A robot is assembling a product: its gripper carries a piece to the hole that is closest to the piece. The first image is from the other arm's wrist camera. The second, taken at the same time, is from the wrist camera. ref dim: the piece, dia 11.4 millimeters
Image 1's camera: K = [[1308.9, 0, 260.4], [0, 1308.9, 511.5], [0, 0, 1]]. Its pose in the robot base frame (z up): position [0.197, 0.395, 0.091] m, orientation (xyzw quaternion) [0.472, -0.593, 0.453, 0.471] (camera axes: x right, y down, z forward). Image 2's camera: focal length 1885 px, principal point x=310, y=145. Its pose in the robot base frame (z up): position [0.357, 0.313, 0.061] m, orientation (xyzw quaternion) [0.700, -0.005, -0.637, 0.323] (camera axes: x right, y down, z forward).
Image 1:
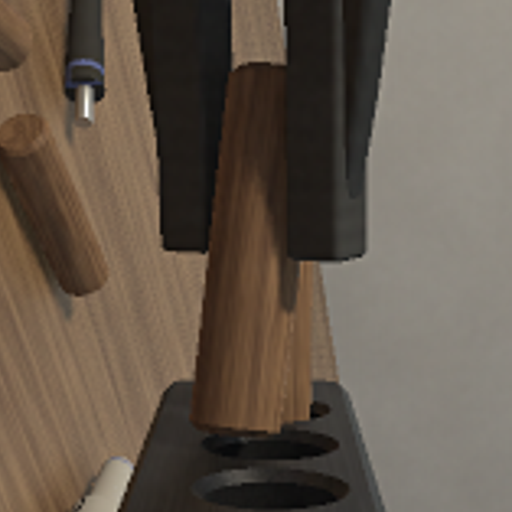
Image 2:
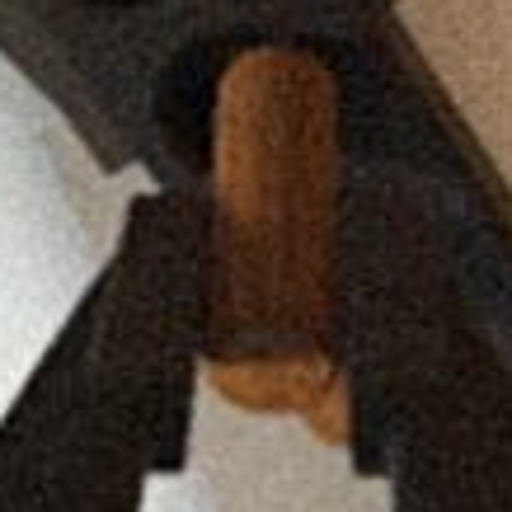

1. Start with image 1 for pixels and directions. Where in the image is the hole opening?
x=270, y=443
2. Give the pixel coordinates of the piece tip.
x=233, y=434
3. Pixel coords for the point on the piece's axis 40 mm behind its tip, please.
x=272, y=103
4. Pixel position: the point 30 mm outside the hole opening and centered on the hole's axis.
x=272, y=194
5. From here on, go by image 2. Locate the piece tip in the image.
x=278, y=91
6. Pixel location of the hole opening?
x=239, y=108
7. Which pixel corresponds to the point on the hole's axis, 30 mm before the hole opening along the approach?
x=229, y=225
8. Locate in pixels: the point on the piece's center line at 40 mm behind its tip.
x=272, y=341
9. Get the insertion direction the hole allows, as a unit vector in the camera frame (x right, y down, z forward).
[-0.01, -0.35, 0.94]
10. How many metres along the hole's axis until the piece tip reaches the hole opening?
0.001 m
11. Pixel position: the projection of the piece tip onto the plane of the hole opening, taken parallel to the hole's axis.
x=278, y=87
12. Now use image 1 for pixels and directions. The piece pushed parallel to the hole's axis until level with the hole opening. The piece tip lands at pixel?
x=233, y=442
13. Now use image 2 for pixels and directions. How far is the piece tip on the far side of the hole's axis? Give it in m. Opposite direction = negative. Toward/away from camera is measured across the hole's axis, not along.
-0.002
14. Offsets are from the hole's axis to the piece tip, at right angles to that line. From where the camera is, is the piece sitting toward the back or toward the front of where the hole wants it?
front
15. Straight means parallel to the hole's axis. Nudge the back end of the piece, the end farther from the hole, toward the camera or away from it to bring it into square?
Toward the camera
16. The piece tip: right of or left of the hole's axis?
right
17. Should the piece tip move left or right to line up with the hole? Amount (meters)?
left, 0.004 m
